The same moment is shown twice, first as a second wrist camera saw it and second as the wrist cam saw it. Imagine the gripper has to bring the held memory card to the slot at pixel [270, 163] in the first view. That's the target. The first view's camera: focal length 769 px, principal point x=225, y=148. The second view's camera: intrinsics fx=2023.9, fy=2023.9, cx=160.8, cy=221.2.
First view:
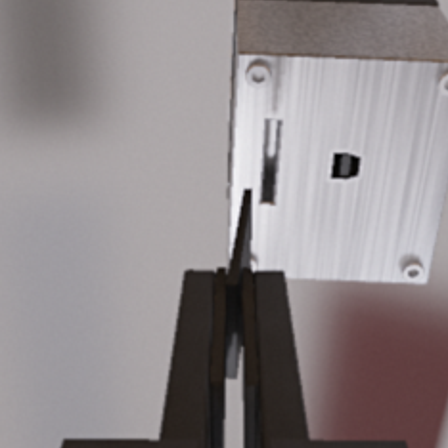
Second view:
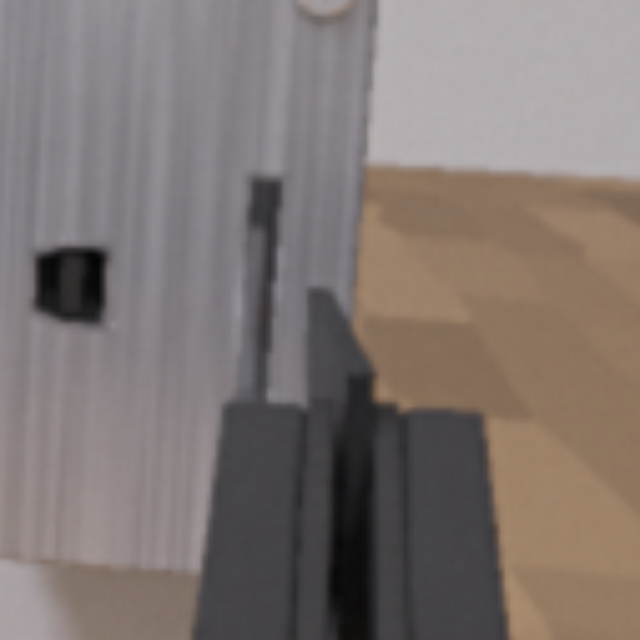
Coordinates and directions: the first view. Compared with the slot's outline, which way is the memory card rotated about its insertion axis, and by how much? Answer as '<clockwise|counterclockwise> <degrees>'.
counterclockwise 2

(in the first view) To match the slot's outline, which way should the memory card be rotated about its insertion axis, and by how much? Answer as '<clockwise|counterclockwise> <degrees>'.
clockwise 2

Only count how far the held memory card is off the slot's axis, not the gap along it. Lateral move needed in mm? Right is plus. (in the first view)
6.2 mm

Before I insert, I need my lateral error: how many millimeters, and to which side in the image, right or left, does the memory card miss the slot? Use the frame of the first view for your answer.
6.2 mm, left

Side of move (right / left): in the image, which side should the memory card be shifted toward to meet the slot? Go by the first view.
Right

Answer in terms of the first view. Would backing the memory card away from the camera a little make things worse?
No

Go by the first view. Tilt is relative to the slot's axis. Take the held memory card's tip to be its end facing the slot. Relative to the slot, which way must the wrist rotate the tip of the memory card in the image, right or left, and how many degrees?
Left, 6 degrees
